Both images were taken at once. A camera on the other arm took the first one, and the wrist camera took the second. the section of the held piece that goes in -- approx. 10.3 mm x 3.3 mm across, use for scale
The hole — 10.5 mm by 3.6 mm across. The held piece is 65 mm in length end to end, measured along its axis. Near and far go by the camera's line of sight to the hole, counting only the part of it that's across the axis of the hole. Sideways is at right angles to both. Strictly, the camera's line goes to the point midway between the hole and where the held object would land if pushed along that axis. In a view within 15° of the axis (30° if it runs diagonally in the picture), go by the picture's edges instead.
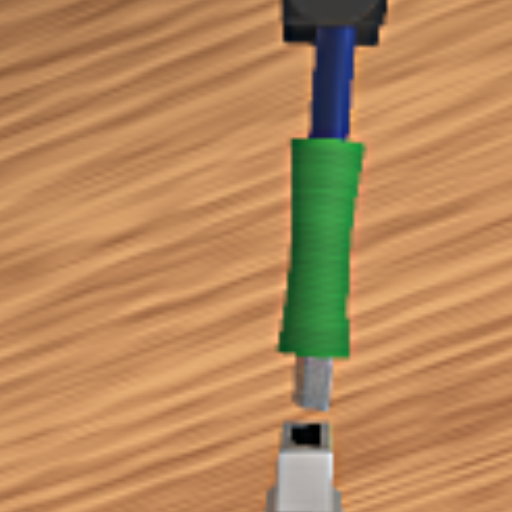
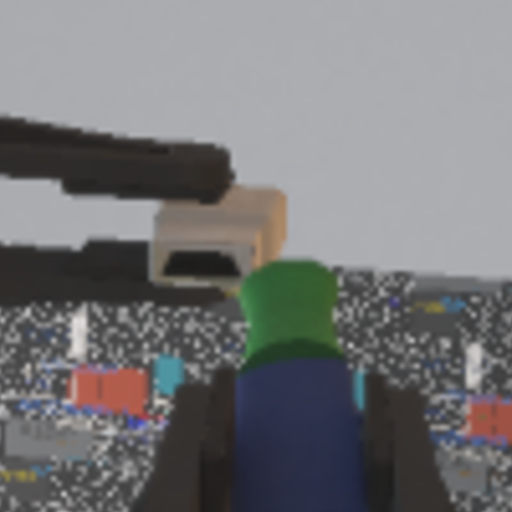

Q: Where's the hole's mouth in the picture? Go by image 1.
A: (305, 434)

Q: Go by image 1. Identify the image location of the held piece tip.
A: (309, 405)

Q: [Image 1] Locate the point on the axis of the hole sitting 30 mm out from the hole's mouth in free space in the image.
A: (312, 166)

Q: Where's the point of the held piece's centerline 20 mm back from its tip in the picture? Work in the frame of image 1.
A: (320, 241)

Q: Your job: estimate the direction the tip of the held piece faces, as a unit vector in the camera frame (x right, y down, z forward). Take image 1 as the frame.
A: [-0.08, 0.98, 0.19]

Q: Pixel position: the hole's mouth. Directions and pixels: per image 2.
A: (202, 264)

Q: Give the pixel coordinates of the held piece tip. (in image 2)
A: (288, 274)

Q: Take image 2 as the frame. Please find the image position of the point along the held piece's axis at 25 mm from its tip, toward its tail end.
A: (292, 353)

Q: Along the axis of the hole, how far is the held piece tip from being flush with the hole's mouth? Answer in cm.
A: 0.08 cm

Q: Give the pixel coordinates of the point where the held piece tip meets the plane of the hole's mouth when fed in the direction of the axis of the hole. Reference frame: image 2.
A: (289, 272)

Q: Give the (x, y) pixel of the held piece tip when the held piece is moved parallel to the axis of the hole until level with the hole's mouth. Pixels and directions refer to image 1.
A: (309, 412)

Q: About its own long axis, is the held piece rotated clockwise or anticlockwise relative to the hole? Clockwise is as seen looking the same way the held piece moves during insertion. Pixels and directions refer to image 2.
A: Anticlockwise

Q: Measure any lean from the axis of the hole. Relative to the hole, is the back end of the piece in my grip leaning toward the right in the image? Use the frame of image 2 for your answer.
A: Yes

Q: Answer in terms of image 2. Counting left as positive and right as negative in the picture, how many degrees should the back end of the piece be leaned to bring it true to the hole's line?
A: 8°
